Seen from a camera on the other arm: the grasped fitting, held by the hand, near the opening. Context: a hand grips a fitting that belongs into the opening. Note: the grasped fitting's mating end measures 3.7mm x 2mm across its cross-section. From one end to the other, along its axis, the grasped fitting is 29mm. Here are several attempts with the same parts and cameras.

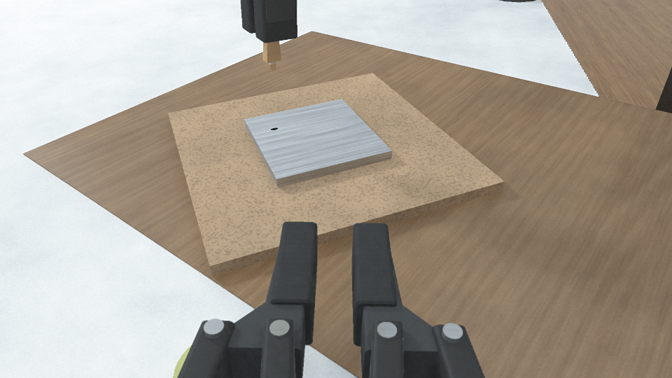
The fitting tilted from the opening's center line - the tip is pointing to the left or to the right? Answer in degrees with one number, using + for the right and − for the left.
-3.0

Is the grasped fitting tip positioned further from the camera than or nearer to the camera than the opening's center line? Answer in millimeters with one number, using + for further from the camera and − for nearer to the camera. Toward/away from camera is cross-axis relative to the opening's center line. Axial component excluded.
-0.5

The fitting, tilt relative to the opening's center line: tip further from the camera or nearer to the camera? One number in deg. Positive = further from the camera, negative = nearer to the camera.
0.5
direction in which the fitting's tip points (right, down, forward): [-0.02, 0.81, 0.58]

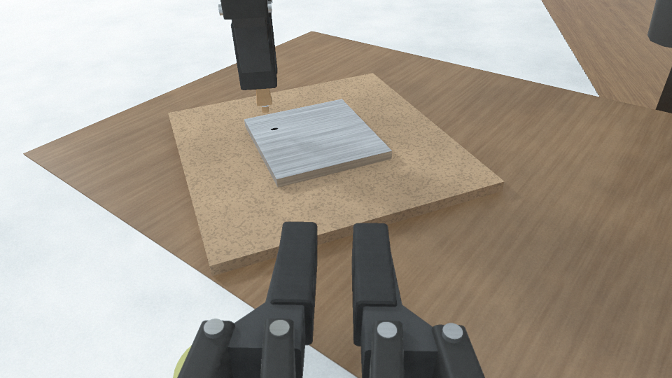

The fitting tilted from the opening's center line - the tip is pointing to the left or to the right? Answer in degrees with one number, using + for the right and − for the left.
0.0

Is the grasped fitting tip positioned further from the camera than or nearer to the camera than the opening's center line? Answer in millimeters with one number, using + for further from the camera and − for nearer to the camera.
-0.8

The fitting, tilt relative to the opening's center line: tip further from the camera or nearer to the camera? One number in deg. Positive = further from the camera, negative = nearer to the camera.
0.0
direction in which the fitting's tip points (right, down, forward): [0.03, 0.81, 0.58]

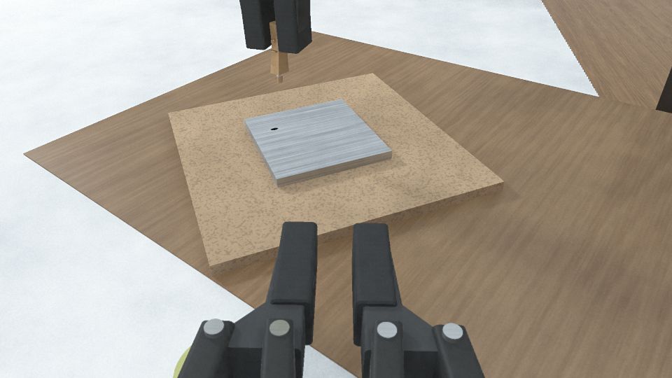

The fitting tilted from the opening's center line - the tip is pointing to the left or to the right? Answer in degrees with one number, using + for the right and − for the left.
-5.1

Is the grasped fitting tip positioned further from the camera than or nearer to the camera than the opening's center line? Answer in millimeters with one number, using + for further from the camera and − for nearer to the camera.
-7.1

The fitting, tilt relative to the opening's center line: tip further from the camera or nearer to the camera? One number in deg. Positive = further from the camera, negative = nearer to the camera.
-1.8
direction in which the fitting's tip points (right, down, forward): [-0.05, 0.84, 0.55]

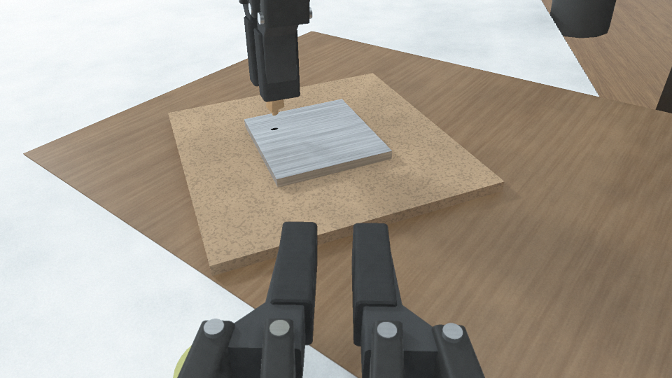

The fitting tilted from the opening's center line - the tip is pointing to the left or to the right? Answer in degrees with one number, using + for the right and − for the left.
-4.3

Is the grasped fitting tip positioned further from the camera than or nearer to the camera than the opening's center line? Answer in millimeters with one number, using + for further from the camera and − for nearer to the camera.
-4.2
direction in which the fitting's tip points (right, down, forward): [-0.09, 0.60, 0.79]

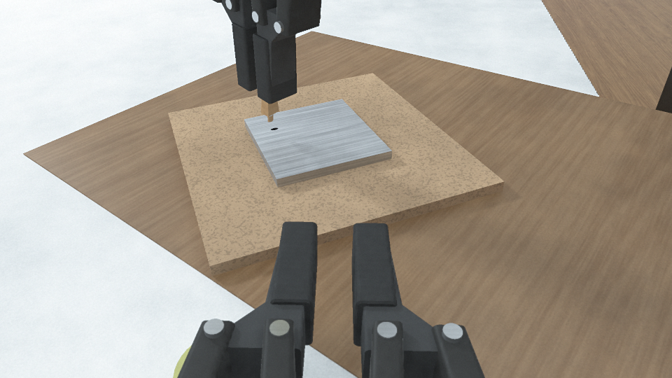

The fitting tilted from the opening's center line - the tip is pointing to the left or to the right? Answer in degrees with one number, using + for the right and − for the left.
-3.0

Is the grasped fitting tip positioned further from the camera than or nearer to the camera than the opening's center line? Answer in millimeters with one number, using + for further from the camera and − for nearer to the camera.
-6.5

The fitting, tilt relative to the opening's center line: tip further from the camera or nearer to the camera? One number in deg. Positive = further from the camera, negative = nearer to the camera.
4.6
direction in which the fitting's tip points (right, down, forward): [-0.03, 0.77, 0.64]

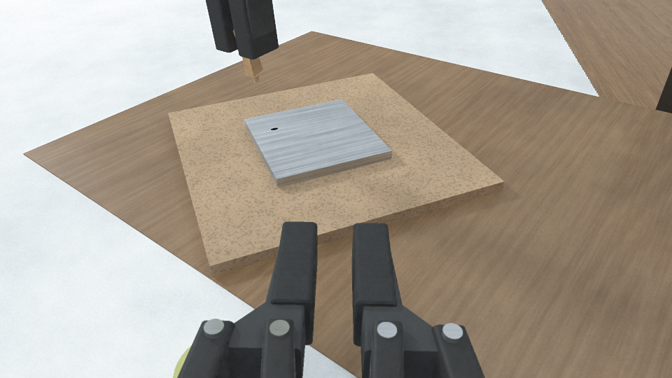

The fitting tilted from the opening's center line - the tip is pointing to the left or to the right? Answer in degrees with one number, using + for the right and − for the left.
6.5

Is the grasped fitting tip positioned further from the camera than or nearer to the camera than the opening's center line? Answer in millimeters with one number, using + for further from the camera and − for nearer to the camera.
-1.2

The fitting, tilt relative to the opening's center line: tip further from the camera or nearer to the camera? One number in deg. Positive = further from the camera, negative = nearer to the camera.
8.5
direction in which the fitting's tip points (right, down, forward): [0.12, 0.70, 0.71]

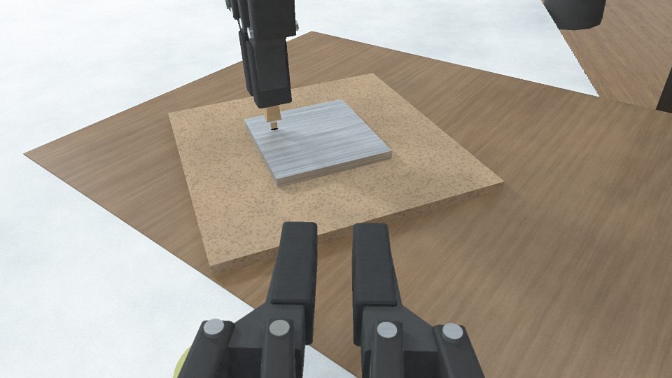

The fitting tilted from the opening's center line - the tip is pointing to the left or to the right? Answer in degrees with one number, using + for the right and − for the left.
0.0

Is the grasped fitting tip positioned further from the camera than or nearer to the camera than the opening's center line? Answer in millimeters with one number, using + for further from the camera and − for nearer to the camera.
0.0

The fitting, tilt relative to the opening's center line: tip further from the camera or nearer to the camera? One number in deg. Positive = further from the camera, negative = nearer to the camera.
0.0
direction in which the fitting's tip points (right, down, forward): [0.03, 0.81, 0.58]

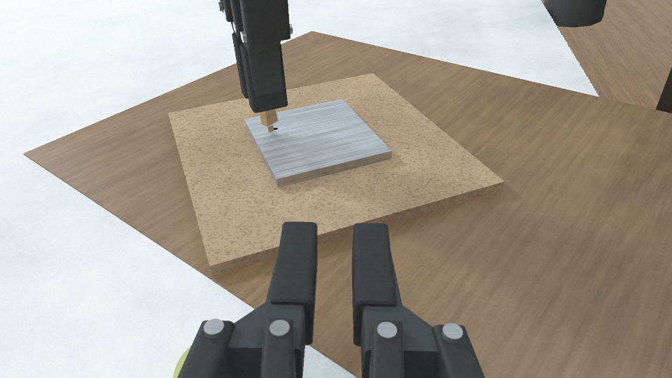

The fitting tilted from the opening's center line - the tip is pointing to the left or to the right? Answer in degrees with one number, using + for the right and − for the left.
2.2

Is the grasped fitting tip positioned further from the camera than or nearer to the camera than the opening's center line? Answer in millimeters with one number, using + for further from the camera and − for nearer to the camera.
-3.9

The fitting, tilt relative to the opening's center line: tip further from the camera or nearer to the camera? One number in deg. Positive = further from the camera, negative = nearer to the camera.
-0.8
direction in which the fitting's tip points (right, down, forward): [0.07, 0.81, 0.58]
